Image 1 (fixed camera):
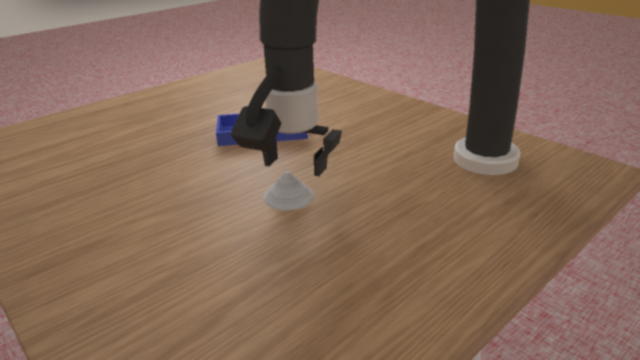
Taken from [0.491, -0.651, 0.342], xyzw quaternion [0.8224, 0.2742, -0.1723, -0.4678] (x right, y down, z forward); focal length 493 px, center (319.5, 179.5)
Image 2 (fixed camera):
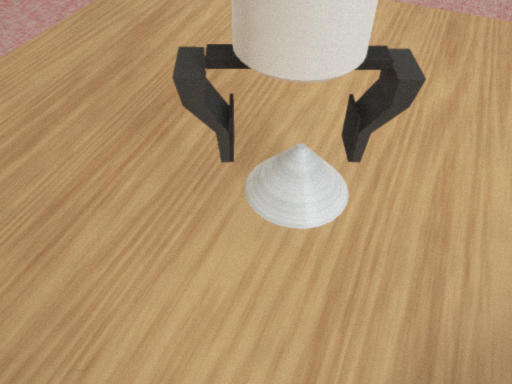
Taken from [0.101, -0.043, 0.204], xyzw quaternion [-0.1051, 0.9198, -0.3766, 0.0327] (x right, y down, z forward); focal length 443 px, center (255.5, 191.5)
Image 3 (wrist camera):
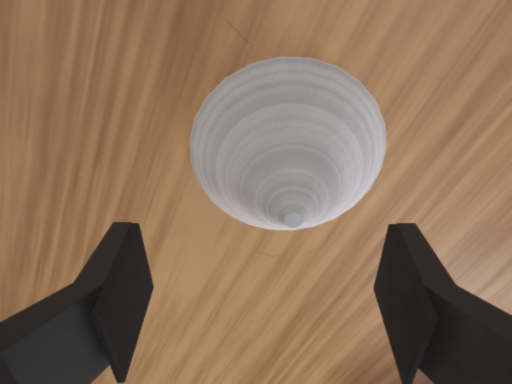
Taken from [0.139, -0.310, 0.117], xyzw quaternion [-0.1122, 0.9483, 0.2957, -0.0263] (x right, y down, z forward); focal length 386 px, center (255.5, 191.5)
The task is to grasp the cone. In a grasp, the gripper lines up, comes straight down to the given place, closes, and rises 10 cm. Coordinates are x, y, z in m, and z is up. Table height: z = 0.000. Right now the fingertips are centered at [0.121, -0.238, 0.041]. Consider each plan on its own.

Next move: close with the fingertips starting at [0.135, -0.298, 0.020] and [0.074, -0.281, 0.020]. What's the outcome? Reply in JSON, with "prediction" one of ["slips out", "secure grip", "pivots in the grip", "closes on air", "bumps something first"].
{"prediction": "closes on air"}

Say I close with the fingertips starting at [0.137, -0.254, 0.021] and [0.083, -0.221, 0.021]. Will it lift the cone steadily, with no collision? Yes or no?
No

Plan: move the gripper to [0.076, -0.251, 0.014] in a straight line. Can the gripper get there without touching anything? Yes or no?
No
